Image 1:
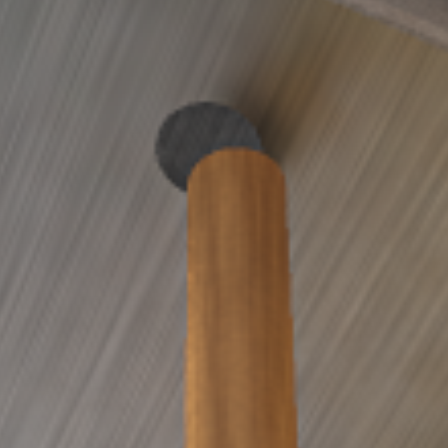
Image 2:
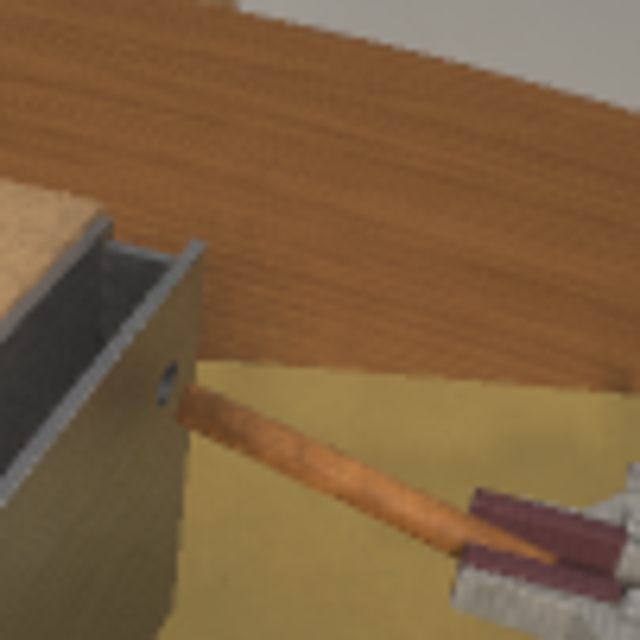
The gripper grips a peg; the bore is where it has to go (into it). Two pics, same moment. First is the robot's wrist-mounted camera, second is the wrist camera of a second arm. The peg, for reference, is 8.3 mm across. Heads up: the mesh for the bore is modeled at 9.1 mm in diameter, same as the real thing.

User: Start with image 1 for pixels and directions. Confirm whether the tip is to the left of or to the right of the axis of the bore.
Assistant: Right
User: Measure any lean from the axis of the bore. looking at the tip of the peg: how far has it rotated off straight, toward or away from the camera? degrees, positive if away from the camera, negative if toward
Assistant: -6°
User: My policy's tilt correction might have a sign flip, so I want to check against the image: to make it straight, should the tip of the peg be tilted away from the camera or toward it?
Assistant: The tip should be tilted away from the camera.
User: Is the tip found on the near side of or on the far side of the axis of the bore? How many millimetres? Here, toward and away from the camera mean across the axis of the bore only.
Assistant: Far side, 0.6 mm
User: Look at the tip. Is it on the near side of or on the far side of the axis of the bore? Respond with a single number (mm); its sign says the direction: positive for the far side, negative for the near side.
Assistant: 0.6
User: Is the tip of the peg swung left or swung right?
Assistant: It's swung left.
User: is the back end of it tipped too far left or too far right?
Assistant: right
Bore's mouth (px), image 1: [208, 151]
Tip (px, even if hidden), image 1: [236, 185]
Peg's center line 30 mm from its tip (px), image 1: [241, 436]
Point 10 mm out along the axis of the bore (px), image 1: [196, 212]
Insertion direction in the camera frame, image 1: [0.07, -0.66, 0.75]
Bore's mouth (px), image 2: [167, 384]
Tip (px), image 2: [183, 401]
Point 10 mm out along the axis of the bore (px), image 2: [217, 398]
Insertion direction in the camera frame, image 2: [-0.91, -0.29, 0.29]
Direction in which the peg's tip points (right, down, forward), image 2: [-0.87, -0.44, 0.24]
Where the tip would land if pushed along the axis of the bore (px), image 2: [166, 396]
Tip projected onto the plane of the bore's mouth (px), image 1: [240, 163]
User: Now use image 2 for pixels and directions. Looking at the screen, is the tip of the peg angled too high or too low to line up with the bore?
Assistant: Too high
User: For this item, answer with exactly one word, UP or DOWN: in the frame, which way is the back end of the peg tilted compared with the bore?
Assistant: DOWN
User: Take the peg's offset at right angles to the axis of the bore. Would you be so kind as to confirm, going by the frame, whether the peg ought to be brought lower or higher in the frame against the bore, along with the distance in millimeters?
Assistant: Higher, 2.3 mm
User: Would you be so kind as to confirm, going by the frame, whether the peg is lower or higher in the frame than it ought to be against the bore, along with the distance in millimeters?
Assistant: Lower, 2.3 mm
